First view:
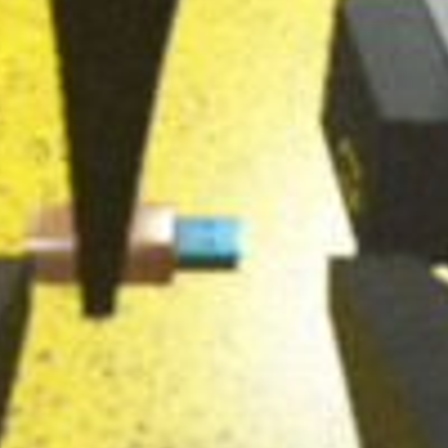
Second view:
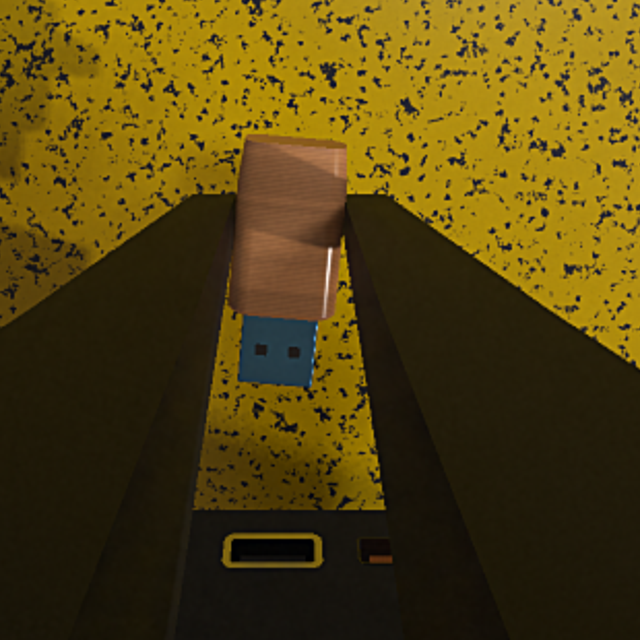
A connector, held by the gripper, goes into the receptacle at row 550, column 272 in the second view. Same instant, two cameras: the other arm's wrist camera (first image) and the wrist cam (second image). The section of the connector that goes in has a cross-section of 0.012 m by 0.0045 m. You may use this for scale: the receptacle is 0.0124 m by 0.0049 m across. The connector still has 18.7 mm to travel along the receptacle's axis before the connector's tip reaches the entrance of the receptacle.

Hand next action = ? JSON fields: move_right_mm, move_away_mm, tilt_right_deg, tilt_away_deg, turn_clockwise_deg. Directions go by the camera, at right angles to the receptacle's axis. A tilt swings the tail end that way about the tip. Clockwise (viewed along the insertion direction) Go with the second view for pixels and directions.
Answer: {"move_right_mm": -0.4, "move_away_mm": -15.8, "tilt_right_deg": -5, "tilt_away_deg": -4, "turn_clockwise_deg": 0}
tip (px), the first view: (240, 243)
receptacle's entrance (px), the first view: (350, 174)
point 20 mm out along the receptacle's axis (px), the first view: (239, 173)
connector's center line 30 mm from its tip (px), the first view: (77, 244)
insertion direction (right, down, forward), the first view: [1.00, 0.01, 0.10]
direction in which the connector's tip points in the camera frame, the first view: [1.00, 0.00, -0.02]
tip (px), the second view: (274, 379)
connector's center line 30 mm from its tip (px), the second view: (290, 198)
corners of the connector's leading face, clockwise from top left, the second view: (238, 370), (311, 376), (311, 388), (237, 382)
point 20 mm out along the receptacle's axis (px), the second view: (272, 426)
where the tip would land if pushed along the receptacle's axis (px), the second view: (275, 483)
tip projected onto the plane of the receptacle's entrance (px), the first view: (339, 243)
